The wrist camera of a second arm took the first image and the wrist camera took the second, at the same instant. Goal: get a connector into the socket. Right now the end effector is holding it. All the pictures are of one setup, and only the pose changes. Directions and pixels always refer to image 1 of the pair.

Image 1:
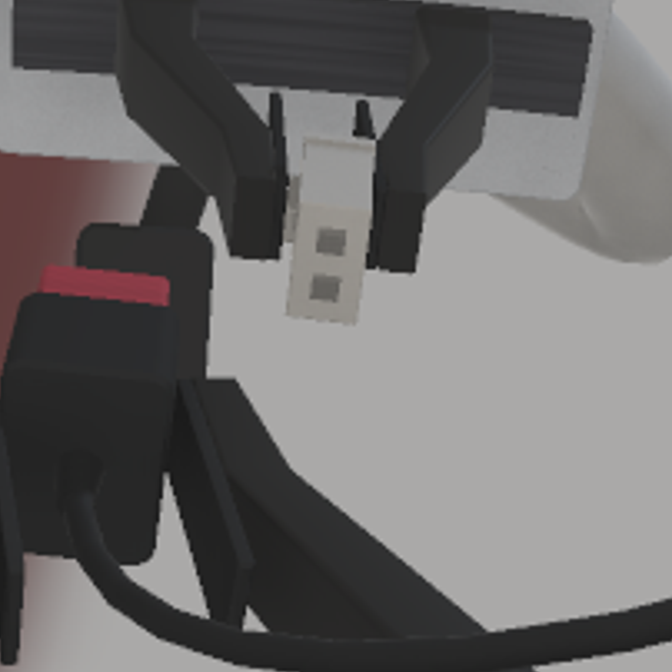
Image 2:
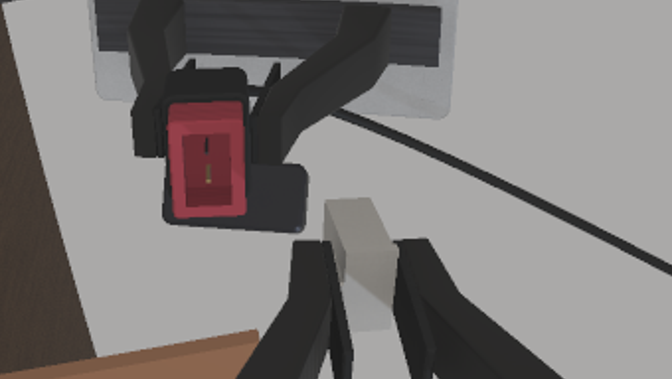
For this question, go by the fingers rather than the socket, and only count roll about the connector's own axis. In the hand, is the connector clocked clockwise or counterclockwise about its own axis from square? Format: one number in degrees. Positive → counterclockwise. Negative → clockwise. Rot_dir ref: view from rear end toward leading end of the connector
0

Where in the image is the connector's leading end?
[328, 265]

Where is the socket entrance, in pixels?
[99, 349]

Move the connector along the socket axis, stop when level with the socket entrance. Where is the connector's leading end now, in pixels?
[332, 304]

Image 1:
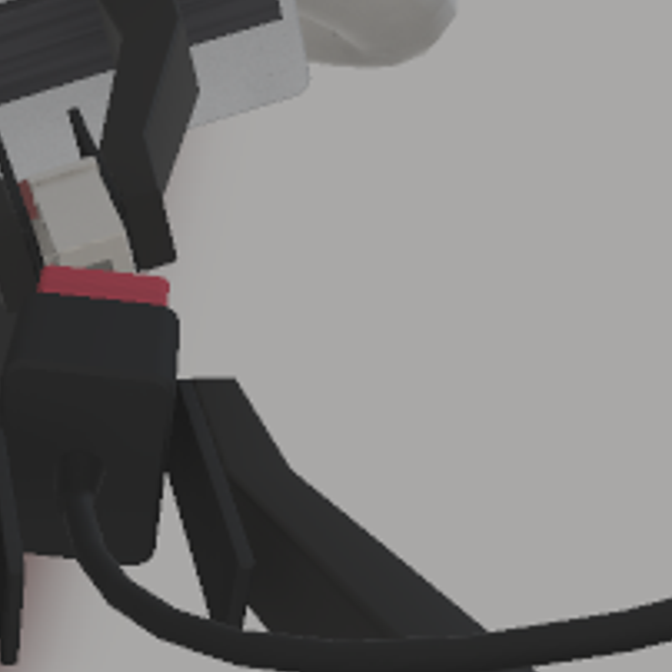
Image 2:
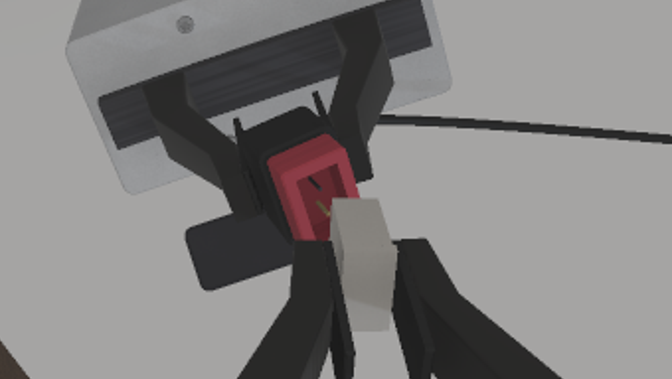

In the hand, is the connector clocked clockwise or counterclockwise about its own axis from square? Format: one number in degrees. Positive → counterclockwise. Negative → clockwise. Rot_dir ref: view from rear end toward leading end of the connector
0

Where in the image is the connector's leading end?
[106, 294]

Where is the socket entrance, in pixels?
[99, 349]

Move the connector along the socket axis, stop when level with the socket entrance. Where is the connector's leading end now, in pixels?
[97, 349]

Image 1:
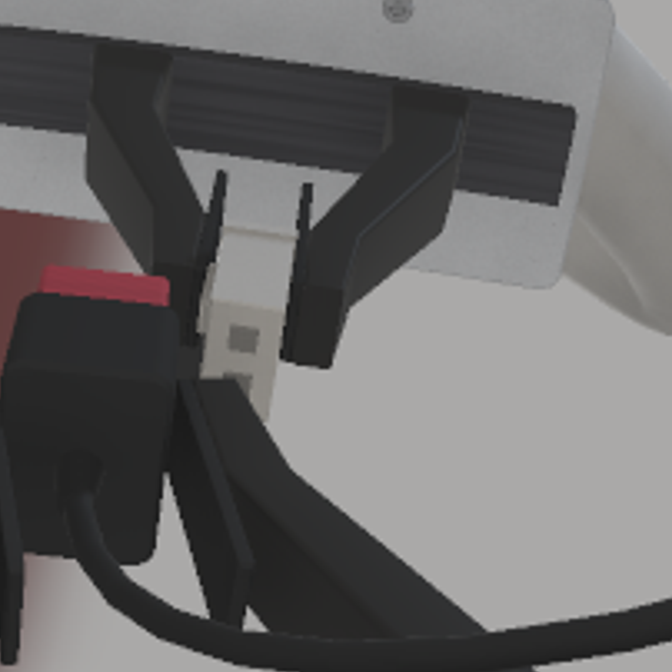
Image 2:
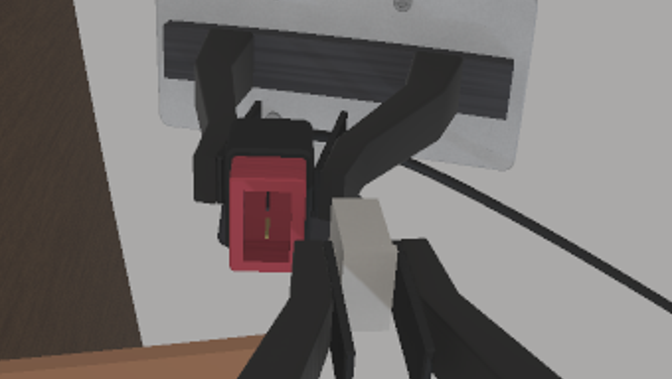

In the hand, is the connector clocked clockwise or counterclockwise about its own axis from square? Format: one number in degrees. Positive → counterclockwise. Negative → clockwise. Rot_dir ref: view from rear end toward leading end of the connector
0

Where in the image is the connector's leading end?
[239, 362]

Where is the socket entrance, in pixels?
[99, 349]

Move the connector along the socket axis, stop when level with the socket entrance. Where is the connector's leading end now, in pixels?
[239, 364]

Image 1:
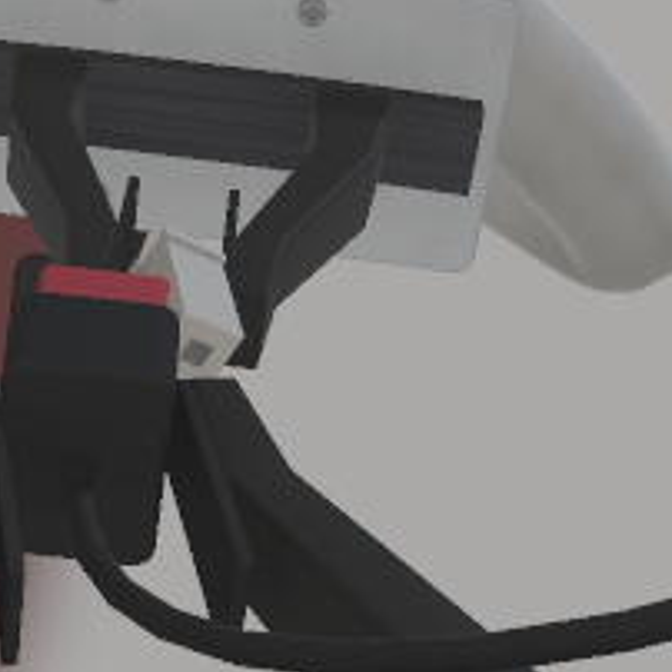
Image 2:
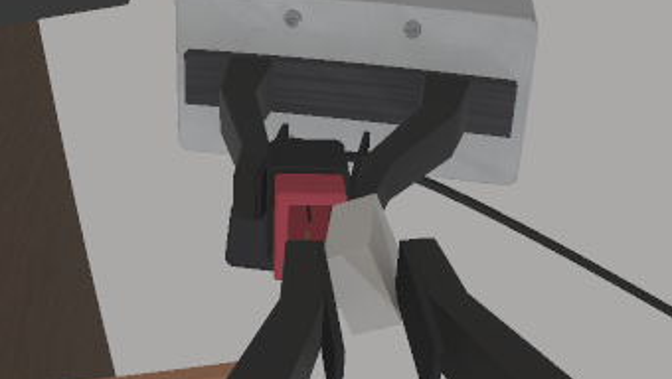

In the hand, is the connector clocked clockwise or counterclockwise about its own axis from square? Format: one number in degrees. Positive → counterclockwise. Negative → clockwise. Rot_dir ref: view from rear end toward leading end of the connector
25

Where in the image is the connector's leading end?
[183, 371]

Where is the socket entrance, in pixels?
[99, 349]

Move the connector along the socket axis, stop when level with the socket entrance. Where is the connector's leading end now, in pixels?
[179, 425]

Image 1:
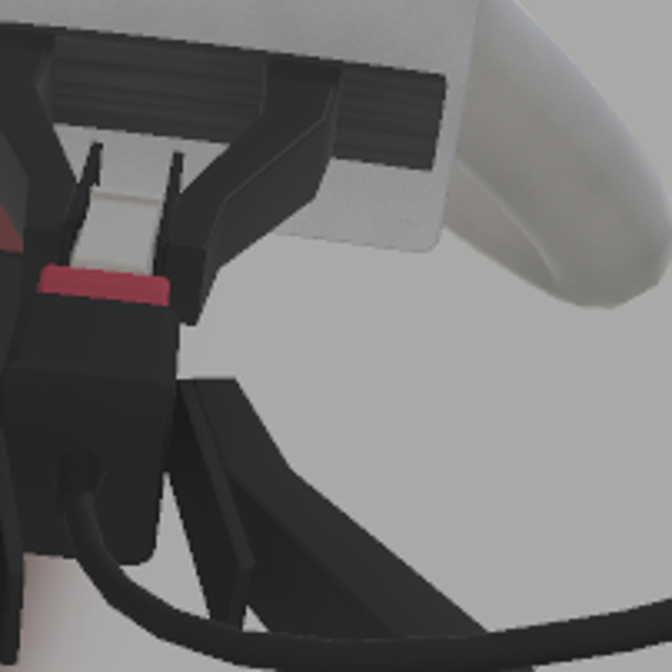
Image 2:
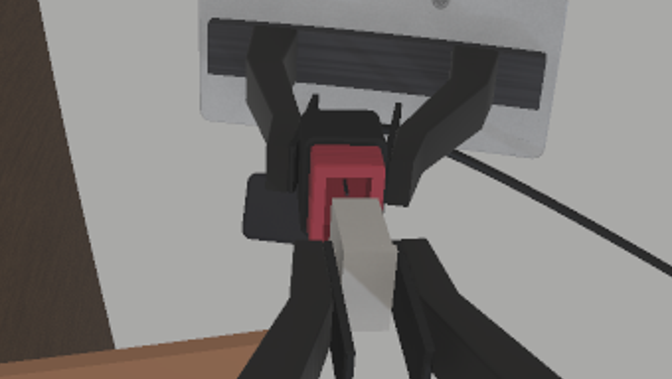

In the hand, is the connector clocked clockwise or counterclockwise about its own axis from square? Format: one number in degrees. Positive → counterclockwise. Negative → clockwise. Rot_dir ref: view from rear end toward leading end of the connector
0

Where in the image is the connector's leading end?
[104, 318]

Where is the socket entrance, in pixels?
[99, 349]

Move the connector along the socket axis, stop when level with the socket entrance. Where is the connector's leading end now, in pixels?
[97, 364]
